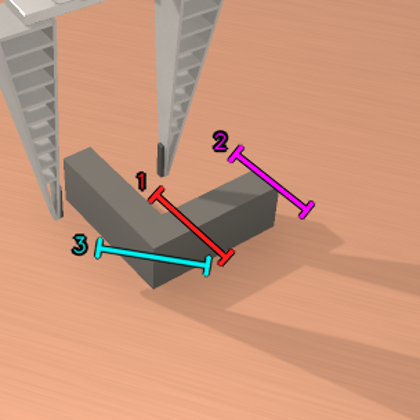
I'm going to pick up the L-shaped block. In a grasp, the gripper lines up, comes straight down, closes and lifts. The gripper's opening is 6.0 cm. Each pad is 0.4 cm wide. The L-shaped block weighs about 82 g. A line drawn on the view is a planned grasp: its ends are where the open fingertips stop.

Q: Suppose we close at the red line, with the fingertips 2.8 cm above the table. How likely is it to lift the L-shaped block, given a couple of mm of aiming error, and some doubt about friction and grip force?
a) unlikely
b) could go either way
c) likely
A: c
